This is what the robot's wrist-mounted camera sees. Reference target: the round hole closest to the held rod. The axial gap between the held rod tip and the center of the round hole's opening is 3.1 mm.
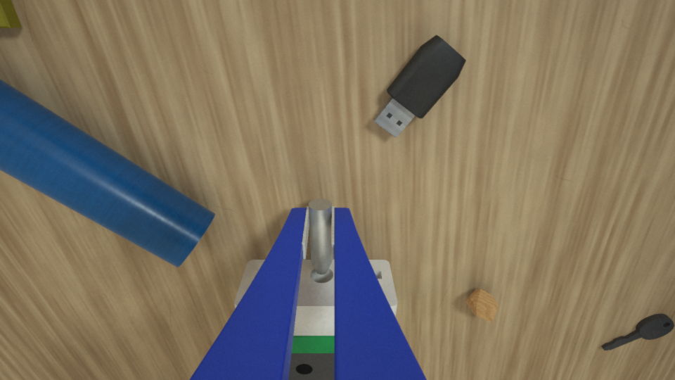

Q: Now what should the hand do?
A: It's lined up and straight, so guide it straight in.
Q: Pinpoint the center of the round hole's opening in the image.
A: (321, 274)
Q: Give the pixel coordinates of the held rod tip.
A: (321, 270)
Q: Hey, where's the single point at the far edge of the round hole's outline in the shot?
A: (321, 267)
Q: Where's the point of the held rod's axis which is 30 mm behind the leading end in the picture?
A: (320, 219)
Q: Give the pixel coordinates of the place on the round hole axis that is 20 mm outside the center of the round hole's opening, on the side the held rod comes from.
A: (321, 242)
